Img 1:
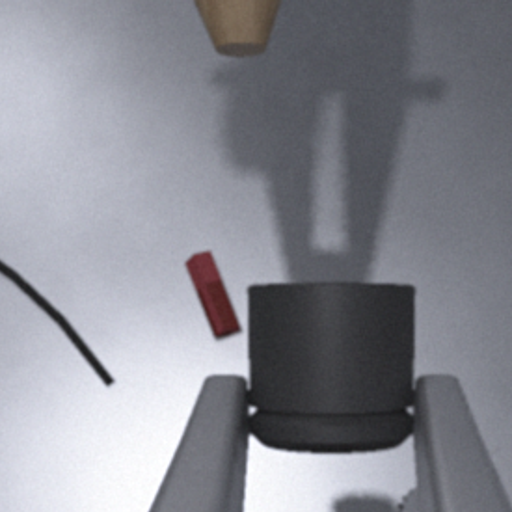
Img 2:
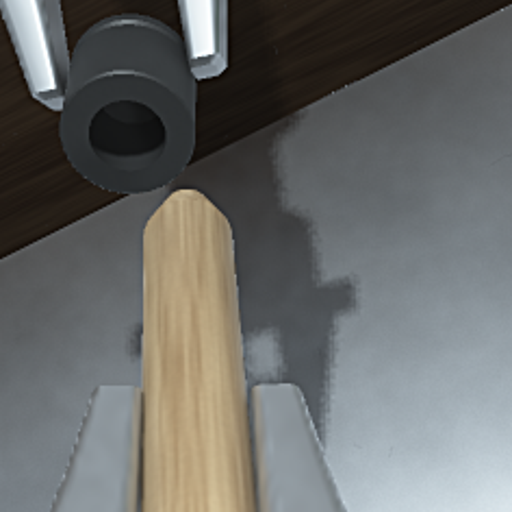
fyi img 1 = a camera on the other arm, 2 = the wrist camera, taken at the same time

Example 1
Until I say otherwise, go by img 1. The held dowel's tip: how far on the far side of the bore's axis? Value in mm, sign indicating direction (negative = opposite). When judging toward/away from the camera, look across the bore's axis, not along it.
-3

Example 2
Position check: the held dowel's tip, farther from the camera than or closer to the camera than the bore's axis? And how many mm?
Closer, 3 mm

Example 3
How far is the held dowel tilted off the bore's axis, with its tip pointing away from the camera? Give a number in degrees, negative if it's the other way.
1

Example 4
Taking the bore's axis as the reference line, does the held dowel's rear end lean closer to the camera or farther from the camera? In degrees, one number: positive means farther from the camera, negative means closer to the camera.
-1

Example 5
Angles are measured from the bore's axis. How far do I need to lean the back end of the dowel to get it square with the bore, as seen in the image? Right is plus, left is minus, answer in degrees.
2°

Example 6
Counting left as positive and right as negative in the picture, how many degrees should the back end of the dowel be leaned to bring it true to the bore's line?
-2°
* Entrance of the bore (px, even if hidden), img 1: (331, 285)
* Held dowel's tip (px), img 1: (240, 50)
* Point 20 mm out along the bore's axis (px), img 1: (331, 147)
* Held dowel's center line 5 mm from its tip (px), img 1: (238, 12)
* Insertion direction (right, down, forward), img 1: [0.00, 0.99, 0.15]
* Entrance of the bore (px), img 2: (127, 136)
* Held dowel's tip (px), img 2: (186, 208)
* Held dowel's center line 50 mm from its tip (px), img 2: (195, 431)
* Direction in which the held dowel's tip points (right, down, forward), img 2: [-0.04, -0.74, 0.67]
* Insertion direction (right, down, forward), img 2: [0.00, -0.75, 0.66]
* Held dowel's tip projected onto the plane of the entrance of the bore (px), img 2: (189, 103)
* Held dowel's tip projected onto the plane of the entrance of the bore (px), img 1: (244, 284)

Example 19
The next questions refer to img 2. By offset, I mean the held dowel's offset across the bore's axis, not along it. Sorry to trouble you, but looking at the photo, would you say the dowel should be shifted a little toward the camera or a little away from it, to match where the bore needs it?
away

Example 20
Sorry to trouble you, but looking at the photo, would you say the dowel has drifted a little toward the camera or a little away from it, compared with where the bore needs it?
toward
